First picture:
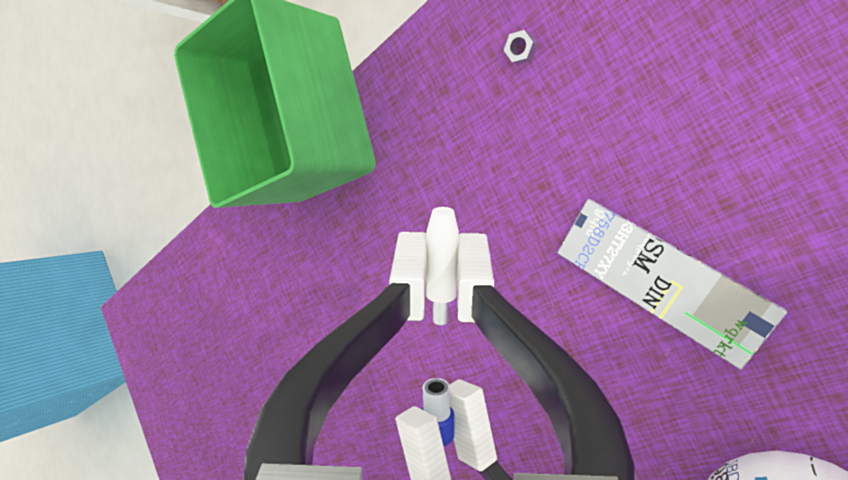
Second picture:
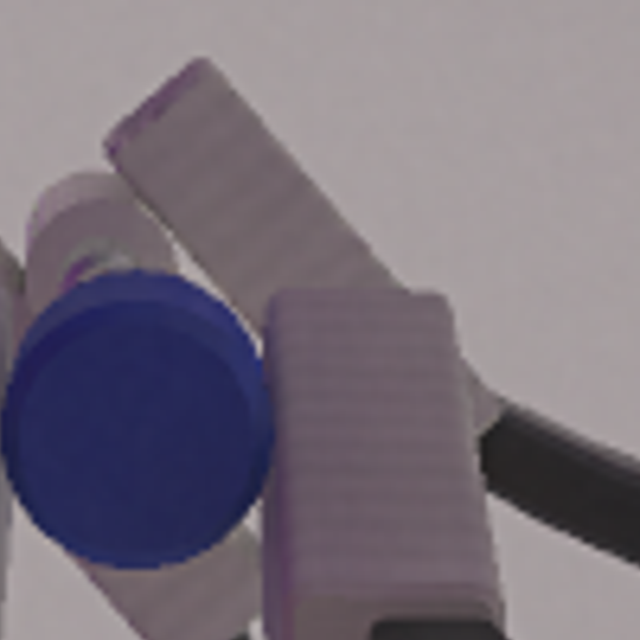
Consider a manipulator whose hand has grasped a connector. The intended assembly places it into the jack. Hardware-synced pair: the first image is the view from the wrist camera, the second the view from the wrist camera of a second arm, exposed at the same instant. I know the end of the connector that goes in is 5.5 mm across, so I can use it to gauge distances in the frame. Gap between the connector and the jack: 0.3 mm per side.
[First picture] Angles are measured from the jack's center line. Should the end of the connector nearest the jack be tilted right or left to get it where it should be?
right
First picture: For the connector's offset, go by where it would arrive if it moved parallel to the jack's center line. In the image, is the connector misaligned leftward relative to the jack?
No
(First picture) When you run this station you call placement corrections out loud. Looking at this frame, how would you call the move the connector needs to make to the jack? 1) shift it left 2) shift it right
1
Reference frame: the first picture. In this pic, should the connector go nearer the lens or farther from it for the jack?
Nearer
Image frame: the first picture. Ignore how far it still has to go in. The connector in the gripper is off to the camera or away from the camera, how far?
Away from the camera, 1 mm.
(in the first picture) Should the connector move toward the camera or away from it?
toward
